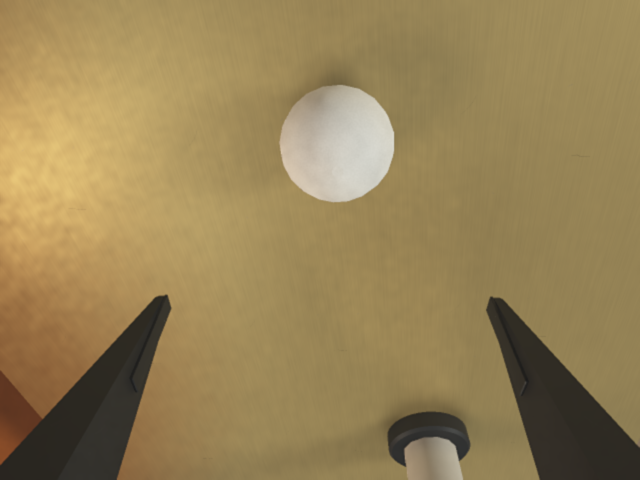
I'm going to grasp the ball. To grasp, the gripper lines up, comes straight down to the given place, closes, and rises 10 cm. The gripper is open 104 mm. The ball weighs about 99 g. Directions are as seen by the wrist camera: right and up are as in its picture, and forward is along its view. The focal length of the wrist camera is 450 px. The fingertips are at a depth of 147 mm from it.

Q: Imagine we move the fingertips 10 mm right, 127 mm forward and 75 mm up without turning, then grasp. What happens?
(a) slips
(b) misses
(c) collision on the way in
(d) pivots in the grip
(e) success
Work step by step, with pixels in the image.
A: Open fingertips: [256, 149] and [426, 149]
Their height above the table: 32 mm
Way in: clear.
The fingers overlap it by 36 mm from their tips.
Width at the pads: 68 mm
Once gripped, the pads press on it head-on.
Weight: about 99 g
Center of mass: [336, 145], 4 mm horizontally from the middle of where it's gripped
The pads can hold that.
Answer: e

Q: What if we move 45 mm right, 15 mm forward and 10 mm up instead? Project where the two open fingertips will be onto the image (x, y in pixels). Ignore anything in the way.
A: [308, 268] and [597, 269]

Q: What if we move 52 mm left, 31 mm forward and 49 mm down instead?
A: [65, 414] and [327, 417]
